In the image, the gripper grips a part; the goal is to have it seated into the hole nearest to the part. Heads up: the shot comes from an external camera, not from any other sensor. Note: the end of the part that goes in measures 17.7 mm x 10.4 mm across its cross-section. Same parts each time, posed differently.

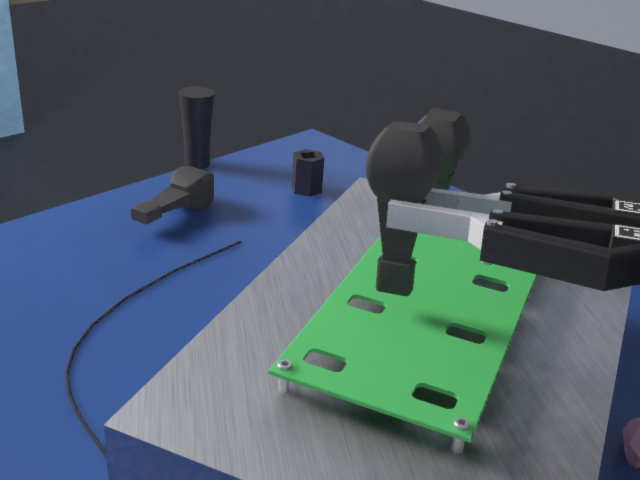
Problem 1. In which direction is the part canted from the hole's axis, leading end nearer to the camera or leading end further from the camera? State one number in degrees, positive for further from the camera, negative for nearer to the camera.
-8
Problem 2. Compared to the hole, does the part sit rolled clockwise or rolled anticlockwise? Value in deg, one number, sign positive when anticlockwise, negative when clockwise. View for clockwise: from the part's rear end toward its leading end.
4
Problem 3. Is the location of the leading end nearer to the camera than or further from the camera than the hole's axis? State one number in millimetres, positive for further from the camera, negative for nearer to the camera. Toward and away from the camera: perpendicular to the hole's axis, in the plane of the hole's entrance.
-3.2
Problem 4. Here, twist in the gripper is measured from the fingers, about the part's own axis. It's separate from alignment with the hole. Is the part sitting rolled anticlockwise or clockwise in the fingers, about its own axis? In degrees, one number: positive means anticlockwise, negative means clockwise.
0
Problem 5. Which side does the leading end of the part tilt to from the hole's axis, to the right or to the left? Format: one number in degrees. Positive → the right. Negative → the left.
2
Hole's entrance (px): [366, 303]
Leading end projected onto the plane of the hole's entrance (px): [391, 310]
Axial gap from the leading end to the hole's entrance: 12.1 mm

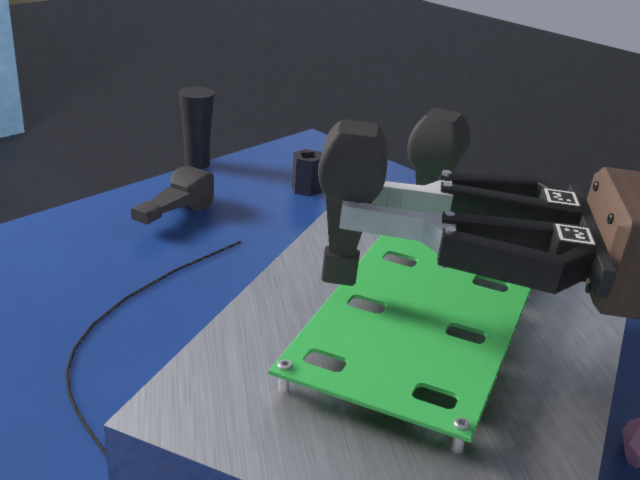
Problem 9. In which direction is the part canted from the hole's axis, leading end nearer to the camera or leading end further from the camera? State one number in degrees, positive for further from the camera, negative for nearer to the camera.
1
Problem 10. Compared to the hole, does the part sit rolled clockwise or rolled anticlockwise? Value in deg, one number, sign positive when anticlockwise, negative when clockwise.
18
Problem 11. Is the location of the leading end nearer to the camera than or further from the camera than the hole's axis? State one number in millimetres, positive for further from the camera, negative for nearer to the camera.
5.2
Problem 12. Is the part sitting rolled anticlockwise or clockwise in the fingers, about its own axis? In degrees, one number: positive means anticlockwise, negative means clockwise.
0
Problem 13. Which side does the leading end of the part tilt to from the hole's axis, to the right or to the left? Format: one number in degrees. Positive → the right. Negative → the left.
-2
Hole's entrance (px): [366, 303]
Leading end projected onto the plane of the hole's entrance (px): [337, 295]
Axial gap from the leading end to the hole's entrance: 9.8 mm
